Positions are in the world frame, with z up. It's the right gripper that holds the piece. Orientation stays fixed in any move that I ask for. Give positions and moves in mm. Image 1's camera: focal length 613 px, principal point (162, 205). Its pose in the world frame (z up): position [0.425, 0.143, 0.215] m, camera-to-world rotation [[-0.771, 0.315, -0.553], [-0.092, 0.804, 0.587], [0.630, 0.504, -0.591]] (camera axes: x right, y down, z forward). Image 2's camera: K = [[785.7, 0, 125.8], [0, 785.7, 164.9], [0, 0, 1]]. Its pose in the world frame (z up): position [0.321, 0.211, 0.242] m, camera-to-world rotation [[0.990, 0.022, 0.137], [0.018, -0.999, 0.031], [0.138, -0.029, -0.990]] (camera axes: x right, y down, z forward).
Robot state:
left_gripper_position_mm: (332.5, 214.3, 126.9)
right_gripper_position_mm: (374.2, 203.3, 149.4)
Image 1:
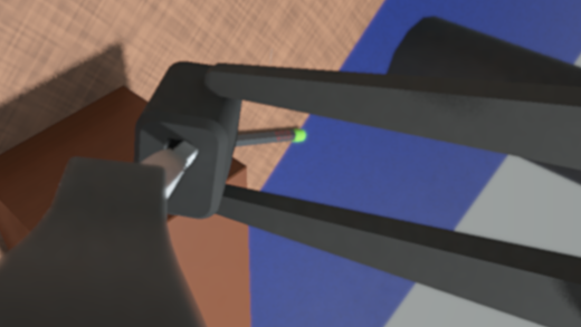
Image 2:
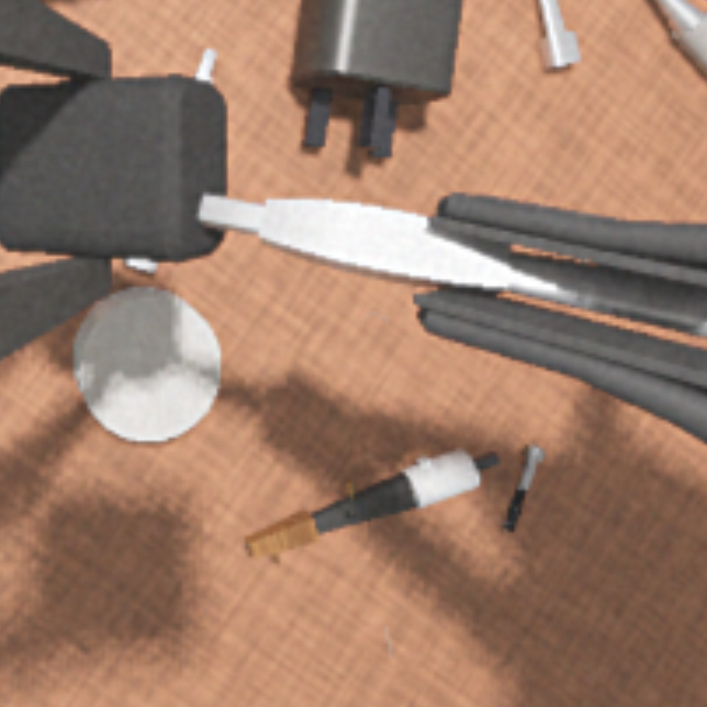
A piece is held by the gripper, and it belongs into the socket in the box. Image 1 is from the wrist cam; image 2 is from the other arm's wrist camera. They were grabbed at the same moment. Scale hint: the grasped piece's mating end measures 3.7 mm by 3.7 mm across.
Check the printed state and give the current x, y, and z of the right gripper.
(374.2, 203.3, 149.4)
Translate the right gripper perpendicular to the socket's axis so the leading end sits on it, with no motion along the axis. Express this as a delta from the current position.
(1.7, -0.1, -2.3)
